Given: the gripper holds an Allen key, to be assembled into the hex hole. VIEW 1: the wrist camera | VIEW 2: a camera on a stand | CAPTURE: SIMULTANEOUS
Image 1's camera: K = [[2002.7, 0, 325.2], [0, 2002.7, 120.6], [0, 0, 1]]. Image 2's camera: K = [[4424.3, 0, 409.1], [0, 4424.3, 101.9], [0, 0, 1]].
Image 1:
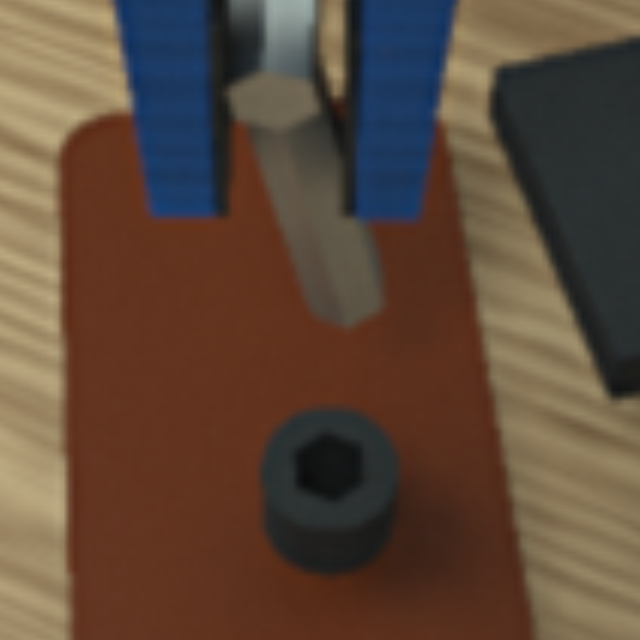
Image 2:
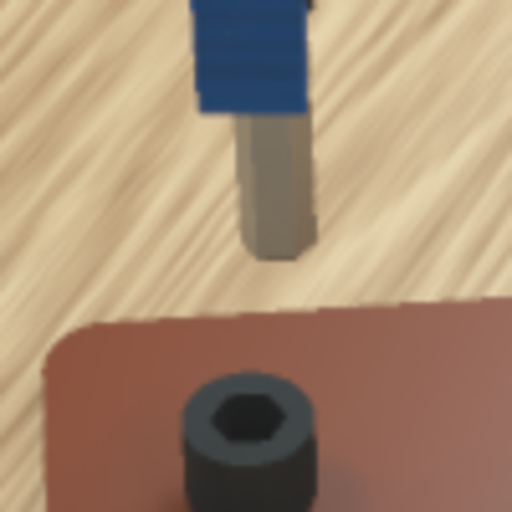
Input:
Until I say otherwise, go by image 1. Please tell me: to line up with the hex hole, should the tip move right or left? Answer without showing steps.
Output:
Left

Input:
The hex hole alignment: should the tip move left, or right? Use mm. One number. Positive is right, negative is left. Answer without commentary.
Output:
-1.1

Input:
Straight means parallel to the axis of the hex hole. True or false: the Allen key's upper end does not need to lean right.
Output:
false

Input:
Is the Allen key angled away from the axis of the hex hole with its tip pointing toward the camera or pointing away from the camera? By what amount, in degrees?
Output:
2° away

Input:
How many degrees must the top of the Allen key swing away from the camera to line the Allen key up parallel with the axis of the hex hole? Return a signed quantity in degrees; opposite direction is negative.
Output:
+2

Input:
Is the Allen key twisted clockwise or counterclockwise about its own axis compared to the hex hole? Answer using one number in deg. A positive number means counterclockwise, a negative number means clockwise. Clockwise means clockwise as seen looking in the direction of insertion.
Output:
-7

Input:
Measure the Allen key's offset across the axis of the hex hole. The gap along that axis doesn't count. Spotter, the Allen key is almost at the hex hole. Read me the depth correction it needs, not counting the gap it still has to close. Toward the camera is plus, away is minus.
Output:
+4.0 mm

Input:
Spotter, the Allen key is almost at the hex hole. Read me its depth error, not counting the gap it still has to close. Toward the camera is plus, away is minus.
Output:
-4.0 mm

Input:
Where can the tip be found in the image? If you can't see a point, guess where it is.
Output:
(348, 295)

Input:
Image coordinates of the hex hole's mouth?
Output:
(329, 466)

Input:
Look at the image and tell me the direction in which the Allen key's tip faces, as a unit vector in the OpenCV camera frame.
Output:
[0.17, 0.59, 0.79]

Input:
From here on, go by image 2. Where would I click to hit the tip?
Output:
(278, 246)

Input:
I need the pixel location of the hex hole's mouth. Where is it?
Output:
(248, 418)

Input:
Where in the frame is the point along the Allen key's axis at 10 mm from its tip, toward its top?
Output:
(274, 157)

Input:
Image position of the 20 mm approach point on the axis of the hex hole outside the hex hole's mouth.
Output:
(241, 271)

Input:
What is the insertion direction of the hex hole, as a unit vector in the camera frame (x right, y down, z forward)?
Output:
[0.01, 0.76, 0.64]

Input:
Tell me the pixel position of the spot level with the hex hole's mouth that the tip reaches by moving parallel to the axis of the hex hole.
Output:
(286, 427)

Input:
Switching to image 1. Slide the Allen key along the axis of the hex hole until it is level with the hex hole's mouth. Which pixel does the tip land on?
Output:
(342, 431)

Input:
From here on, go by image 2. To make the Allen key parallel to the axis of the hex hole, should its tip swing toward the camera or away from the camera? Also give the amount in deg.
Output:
11° away

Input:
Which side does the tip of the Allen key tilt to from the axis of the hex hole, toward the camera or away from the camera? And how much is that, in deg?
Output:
11° toward
